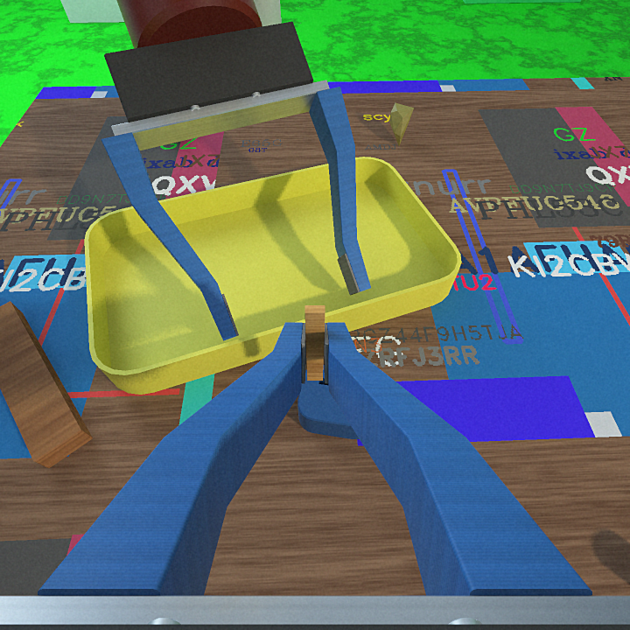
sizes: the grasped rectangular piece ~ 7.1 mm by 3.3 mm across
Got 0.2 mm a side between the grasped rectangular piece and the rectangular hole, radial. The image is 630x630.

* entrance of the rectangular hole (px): (326, 381)
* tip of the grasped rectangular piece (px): (315, 377)
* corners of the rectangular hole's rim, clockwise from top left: (319, 377), (334, 379), (333, 386), (318, 383)
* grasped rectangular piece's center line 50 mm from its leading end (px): (315, 315)
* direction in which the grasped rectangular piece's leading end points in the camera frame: [0.00, 0.58, 0.82]
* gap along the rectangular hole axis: 18.0 mm
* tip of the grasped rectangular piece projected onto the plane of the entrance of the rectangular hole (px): (315, 393)
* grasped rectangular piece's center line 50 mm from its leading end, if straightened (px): (315, 315)
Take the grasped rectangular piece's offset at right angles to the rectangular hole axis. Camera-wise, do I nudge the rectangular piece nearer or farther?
farther
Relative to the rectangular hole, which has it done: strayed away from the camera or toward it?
toward
